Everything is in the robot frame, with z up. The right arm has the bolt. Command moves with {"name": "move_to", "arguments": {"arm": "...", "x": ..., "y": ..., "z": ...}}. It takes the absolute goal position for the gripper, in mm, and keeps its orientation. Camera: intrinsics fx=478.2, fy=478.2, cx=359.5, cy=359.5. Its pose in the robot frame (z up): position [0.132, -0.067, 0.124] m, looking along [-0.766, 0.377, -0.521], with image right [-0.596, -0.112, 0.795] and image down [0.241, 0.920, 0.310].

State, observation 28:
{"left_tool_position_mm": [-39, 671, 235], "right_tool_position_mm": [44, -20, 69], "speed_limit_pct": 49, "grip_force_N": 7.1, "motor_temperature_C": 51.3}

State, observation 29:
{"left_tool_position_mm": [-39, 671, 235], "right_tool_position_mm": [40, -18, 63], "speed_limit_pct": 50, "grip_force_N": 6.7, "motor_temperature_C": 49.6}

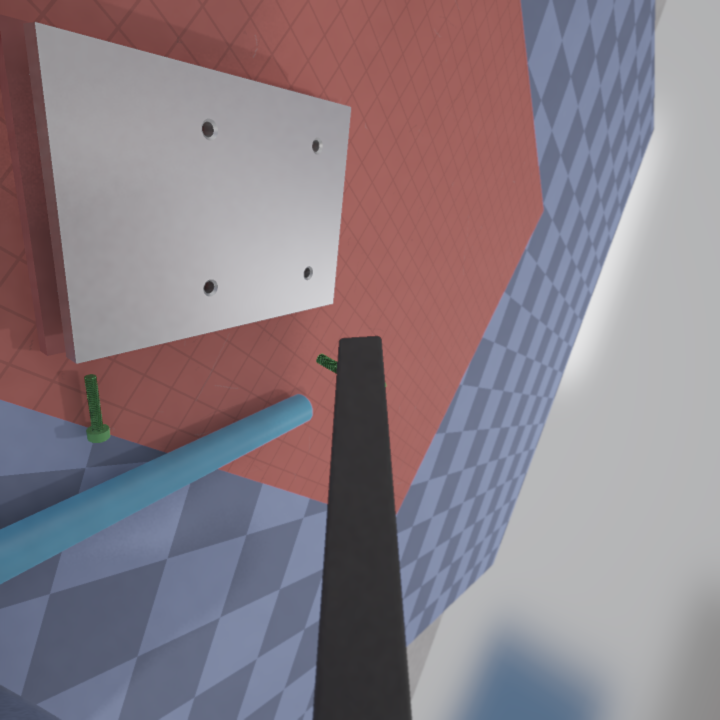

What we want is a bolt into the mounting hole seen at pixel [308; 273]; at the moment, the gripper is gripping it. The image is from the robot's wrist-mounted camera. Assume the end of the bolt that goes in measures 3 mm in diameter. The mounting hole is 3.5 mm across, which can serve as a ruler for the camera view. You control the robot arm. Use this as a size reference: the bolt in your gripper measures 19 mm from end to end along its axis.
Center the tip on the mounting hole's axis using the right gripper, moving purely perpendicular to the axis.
{"name": "move_to", "arguments": {"arm": "right", "x": 6, "y": -29, "z": 63}}

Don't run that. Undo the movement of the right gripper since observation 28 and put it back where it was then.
{"name": "move_to", "arguments": {"arm": "right", "x": 44, "y": -20, "z": 69}}

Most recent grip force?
6.7 N
